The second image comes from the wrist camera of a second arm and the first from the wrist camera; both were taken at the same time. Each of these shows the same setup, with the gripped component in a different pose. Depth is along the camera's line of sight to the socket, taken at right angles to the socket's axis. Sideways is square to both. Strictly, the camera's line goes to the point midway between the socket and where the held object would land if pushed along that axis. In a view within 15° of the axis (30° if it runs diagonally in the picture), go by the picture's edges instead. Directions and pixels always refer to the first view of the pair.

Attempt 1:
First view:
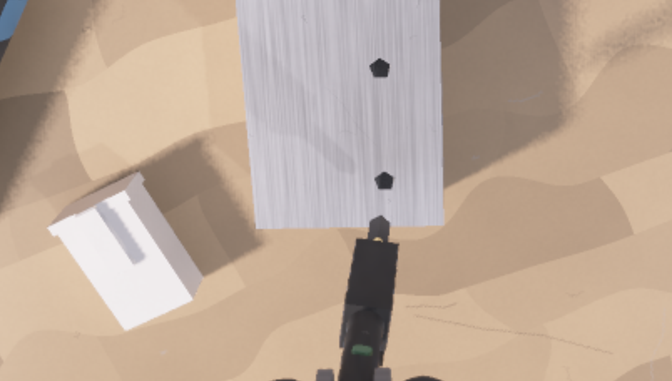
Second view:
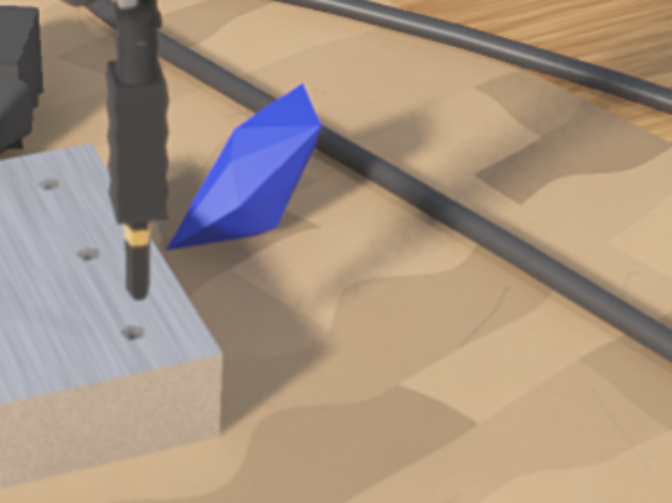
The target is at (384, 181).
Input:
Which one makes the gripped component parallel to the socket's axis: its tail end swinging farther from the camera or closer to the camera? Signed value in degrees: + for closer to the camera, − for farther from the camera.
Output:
0
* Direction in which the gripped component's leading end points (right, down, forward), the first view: [-0.02, -0.33, 0.95]

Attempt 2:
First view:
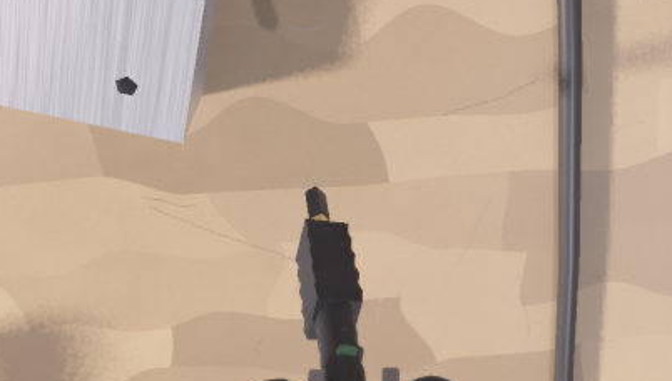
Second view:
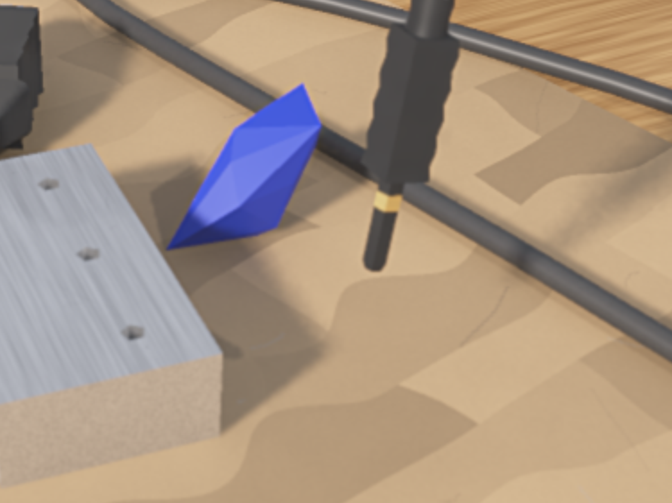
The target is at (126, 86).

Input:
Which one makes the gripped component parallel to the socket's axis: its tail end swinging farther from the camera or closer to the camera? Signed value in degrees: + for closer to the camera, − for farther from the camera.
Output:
-8
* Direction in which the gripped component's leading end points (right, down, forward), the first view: [-0.22, -0.44, 0.87]

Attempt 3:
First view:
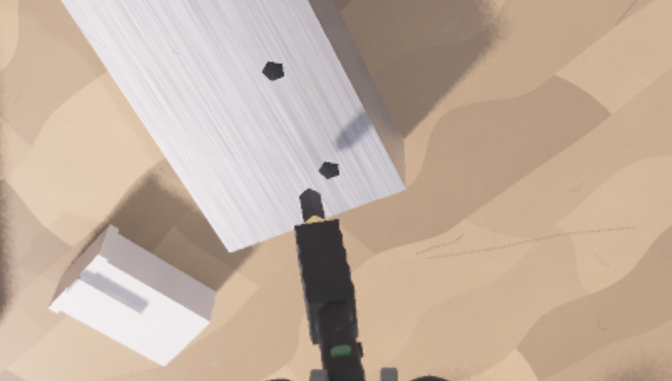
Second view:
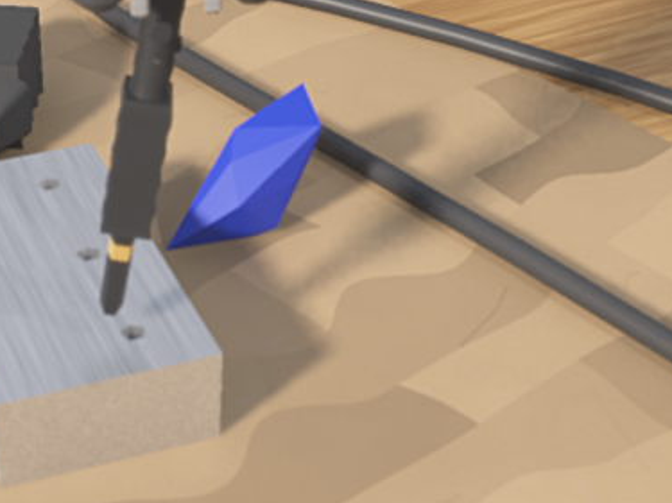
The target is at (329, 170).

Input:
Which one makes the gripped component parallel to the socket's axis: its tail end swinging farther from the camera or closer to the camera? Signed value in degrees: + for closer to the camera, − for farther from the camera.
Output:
-5
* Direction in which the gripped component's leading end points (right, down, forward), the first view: [-0.24, -0.44, 0.87]
